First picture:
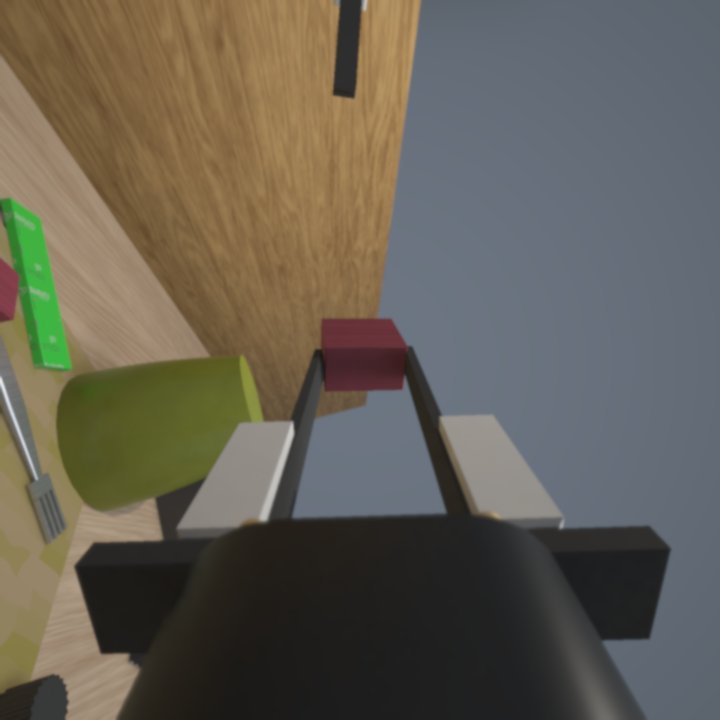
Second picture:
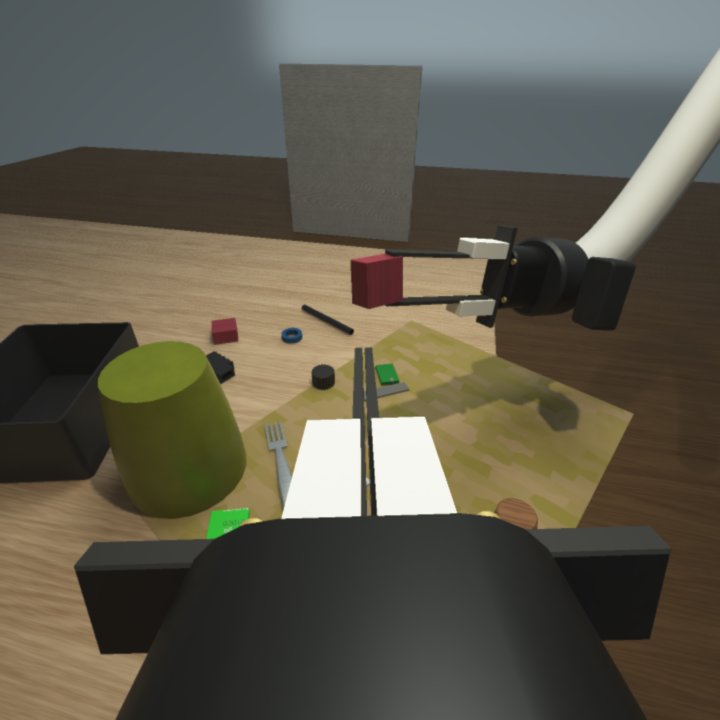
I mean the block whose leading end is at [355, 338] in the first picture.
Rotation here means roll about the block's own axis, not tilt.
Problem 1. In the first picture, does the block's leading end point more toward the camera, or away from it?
Away
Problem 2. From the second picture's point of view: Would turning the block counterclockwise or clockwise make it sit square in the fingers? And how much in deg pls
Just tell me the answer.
Clockwise, 5 degrees
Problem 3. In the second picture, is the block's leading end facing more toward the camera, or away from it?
Toward
